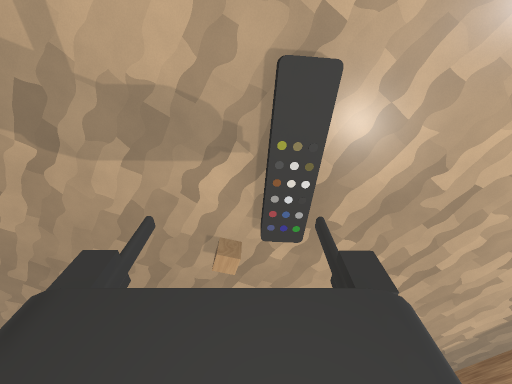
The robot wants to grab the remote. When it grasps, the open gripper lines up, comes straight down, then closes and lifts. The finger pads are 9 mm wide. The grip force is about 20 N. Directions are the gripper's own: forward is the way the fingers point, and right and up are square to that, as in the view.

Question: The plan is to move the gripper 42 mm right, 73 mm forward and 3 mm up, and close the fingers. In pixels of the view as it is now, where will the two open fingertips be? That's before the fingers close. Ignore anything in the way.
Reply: (238, 164) and (344, 165)

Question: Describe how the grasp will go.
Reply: It's held firmly, and lifts cleanly.
